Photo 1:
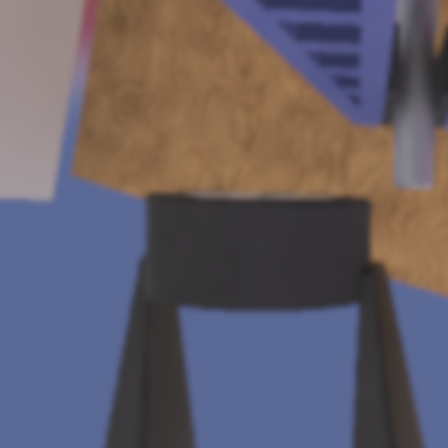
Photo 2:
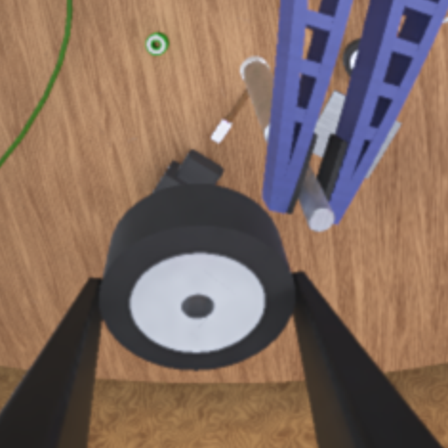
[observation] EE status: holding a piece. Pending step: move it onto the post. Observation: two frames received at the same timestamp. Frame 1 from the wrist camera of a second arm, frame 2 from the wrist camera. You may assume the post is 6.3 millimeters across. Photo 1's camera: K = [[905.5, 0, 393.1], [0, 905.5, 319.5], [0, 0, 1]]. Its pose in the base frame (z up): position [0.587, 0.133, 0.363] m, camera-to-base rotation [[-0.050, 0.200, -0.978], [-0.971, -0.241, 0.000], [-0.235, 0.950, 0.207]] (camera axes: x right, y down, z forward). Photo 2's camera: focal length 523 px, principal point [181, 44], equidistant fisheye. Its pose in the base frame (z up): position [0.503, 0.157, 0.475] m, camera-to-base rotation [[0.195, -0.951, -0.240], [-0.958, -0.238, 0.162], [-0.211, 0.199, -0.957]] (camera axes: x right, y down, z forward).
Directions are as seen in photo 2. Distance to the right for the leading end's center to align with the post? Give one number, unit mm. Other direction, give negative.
28.9
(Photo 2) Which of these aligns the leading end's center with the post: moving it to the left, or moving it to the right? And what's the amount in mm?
right, 28.9 mm
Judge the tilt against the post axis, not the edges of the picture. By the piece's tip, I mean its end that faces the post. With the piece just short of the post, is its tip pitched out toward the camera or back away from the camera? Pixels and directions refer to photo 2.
Back away from the camera
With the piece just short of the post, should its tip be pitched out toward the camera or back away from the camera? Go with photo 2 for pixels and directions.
Out toward the camera
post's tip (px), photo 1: [413, 187]
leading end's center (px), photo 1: [260, 195]
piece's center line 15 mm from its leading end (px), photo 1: [260, 282]
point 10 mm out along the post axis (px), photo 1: [411, 251]
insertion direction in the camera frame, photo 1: [0.02, -0.98, -0.20]
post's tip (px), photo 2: [321, 221]
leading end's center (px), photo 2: [195, 257]
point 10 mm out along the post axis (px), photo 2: [332, 247]
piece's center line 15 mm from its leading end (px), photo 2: [197, 300]
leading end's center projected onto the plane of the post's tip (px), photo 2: [195, 250]
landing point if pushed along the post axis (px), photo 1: [260, 179]
